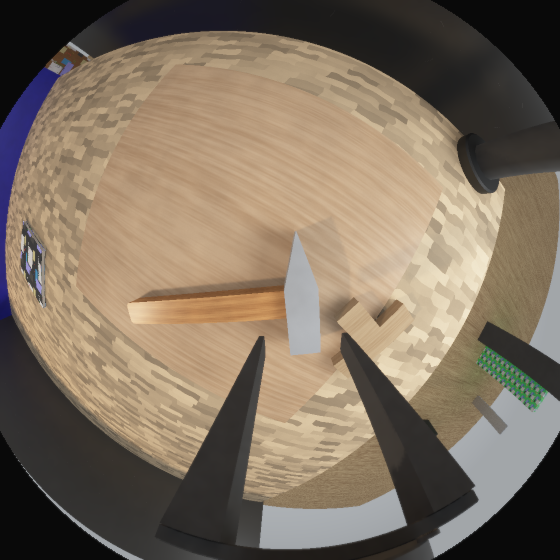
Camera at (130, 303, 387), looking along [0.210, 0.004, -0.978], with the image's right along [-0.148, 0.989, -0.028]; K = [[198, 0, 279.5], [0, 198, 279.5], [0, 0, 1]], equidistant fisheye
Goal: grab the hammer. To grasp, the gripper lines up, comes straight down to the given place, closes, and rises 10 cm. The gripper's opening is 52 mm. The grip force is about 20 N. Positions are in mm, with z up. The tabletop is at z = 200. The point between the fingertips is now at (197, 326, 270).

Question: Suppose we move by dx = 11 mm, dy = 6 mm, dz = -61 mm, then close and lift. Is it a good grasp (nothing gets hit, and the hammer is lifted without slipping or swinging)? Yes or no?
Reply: Yes
